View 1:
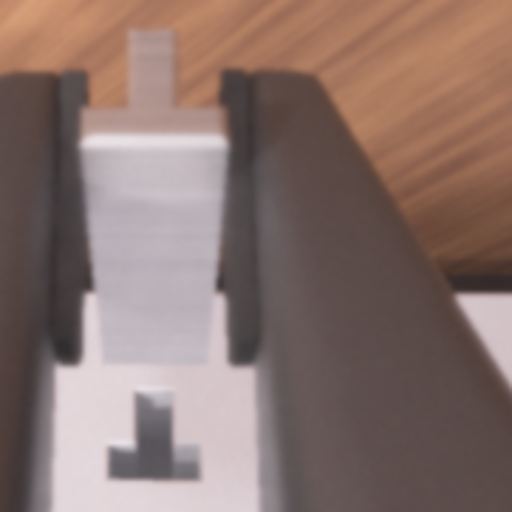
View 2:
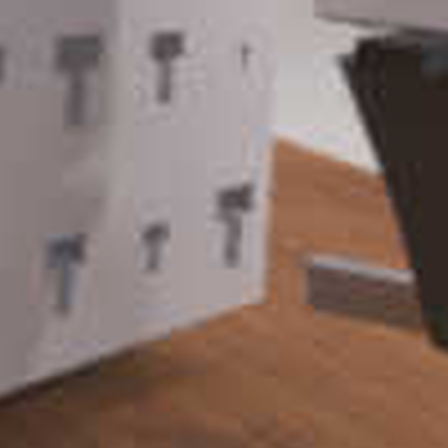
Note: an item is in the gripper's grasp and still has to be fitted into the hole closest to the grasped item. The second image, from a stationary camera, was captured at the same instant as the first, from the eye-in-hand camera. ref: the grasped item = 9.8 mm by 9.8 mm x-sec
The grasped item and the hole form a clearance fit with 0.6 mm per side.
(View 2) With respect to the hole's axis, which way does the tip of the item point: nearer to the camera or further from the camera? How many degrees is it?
0.0 degrees
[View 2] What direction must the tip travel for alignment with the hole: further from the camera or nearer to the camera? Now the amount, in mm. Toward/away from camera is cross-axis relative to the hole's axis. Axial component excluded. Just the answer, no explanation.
Further, 0.1 mm
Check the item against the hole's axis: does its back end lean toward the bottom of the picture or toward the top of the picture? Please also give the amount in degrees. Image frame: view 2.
0.0 degrees
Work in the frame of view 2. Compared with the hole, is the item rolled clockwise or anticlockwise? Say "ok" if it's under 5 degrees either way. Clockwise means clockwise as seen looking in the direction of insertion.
ok
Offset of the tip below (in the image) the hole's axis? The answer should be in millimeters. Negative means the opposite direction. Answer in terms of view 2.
-0.1
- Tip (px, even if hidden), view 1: (154, 318)
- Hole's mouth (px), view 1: (154, 433)
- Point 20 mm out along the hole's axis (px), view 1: (154, 370)
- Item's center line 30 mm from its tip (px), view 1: (154, 155)
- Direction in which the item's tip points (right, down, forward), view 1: [0.04, 0.55, 0.84]
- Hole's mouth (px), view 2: (155, 251)
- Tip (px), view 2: (309, 282)
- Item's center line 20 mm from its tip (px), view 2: (408, 303)
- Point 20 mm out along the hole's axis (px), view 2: (245, 270)
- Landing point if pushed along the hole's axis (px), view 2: (154, 251)
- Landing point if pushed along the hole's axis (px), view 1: (155, 434)
